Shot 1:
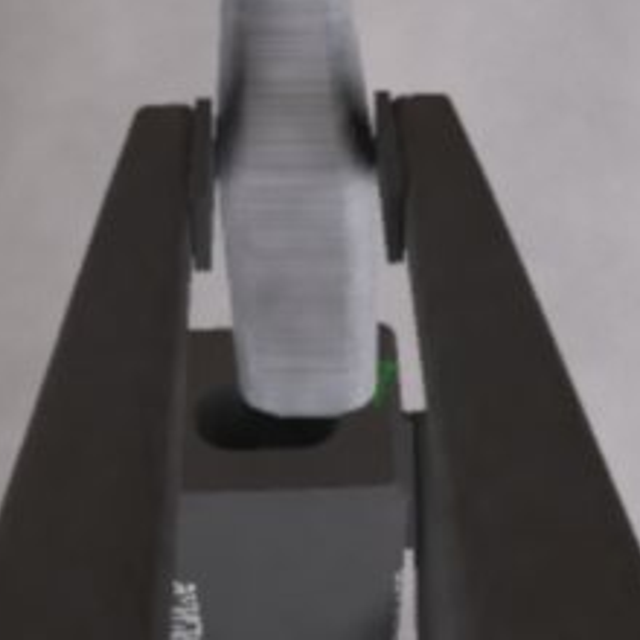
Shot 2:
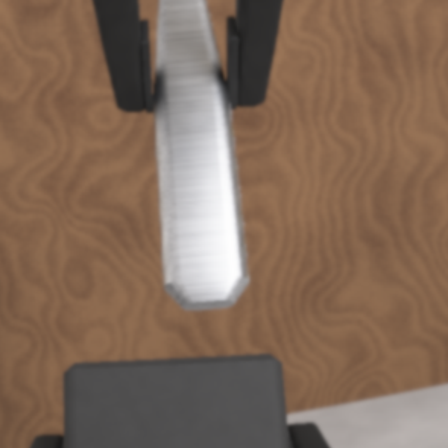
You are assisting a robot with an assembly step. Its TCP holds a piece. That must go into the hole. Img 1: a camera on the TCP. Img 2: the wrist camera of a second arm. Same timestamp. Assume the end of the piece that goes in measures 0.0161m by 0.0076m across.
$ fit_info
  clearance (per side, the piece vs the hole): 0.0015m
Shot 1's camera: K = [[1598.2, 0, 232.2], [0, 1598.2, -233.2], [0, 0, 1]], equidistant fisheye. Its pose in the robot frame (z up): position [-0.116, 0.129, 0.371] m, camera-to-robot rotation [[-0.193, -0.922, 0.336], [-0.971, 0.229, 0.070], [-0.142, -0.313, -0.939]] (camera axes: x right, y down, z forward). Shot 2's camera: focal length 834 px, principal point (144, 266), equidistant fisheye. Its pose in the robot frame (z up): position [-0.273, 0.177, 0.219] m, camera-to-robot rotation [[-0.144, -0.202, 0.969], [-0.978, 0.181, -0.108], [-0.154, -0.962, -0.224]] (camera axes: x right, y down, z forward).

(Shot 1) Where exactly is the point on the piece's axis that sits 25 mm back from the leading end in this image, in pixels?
(302, 282)
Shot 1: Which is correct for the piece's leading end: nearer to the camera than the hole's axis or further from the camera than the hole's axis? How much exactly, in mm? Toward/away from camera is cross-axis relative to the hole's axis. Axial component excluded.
6 mm nearer
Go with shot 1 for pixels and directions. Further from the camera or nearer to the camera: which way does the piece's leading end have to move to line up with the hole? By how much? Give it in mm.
6 mm further
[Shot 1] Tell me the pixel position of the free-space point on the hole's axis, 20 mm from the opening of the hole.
(260, 325)
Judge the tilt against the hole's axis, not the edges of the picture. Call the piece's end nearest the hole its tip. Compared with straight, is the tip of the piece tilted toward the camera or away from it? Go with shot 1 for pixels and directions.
The tip is tilted 2° away from the camera.
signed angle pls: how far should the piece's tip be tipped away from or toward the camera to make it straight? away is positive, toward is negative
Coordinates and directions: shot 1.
-2°
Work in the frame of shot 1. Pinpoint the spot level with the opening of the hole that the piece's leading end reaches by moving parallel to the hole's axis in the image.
(310, 450)
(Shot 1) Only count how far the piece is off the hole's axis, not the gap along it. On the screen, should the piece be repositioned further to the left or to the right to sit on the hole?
It should be repositioned further to the left.
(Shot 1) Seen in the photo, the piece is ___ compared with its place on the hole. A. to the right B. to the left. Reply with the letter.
A
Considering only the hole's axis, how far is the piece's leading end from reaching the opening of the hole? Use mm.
12 mm
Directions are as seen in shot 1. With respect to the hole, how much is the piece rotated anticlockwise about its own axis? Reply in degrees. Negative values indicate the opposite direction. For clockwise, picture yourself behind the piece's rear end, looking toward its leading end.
-3
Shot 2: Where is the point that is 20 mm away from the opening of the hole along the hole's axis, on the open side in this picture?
(177, 278)
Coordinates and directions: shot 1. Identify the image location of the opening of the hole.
(267, 415)
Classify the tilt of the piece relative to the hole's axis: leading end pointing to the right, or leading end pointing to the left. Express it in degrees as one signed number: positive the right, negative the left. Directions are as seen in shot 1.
1
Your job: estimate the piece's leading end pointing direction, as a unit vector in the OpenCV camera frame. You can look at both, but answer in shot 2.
[0.05, 0.92, -0.38]
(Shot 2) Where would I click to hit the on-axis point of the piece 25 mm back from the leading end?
(198, 185)
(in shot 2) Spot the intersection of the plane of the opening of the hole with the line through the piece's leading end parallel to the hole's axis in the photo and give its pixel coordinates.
(211, 366)
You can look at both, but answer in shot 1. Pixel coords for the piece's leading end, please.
(308, 400)
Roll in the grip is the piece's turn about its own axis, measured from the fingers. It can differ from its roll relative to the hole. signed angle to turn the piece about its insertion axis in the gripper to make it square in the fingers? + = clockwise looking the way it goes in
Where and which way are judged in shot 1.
-3°
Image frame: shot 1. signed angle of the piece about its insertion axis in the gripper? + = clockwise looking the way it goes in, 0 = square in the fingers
+3°
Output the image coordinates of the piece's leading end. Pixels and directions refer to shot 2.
(208, 305)
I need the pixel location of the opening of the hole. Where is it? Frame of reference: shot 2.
(182, 376)
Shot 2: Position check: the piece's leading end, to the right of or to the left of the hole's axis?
right
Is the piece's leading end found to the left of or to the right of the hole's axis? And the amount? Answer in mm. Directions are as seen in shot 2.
5 mm right
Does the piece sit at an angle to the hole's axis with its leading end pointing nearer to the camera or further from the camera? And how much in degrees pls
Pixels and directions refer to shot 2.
2 degrees further
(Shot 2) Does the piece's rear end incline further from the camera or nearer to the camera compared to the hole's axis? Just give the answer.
nearer
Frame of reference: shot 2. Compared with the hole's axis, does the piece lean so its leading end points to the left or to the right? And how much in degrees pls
1 degree right
